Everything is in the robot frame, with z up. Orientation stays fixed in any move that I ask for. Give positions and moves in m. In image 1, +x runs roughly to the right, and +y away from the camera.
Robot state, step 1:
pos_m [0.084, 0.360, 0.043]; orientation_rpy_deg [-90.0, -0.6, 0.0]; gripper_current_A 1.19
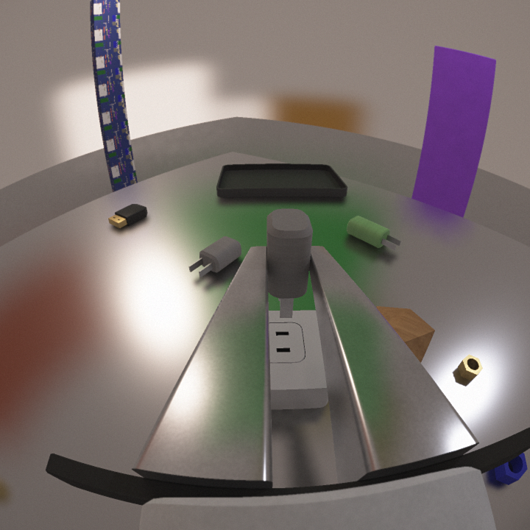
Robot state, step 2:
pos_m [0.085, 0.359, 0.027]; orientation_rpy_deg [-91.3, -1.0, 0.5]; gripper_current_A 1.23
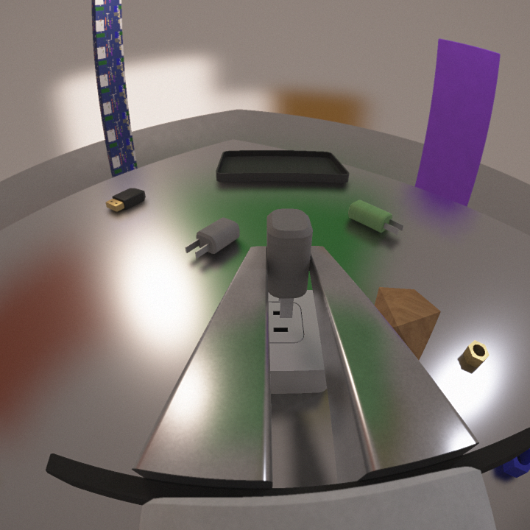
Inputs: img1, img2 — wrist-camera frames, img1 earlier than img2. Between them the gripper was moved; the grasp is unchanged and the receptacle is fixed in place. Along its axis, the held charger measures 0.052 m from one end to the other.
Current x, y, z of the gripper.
[0.085, 0.359, 0.027]

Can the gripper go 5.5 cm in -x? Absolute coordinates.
[0.030, 0.359, 0.027]

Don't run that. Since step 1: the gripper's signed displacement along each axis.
[0.001, -0.001, -0.016]
